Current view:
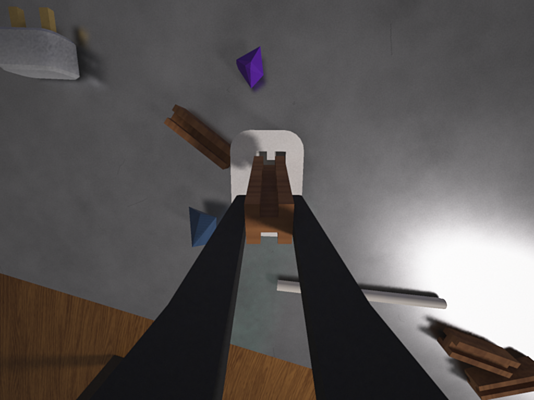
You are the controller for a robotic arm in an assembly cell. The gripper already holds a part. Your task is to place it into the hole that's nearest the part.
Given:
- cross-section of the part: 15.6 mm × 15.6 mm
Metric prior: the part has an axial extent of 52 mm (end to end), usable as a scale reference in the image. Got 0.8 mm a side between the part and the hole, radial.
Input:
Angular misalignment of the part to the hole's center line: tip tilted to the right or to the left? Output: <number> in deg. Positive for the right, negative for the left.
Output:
-4.2
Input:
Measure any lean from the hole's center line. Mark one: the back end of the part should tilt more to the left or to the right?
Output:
left
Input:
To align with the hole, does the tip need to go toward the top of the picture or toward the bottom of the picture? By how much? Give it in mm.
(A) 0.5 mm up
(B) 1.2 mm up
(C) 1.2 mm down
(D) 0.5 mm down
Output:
B
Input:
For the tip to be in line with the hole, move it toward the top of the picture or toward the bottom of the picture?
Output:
Up
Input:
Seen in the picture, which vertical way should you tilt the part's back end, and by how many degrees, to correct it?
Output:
Up, 15.5°
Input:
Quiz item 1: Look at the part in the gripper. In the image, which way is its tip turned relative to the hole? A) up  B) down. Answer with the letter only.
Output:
A
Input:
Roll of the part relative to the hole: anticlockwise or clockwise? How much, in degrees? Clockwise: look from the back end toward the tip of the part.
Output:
0.0°
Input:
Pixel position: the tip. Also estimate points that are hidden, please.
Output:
[269, 170]
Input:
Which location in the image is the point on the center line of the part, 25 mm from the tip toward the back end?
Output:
[269, 190]
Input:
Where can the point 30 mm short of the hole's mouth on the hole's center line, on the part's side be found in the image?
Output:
[266, 170]
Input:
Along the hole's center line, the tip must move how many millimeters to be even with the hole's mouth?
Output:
Unclear when looking along the axis: about 0 to 14 mm. A side view would settle it.
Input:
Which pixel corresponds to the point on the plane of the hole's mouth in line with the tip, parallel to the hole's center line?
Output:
[270, 168]
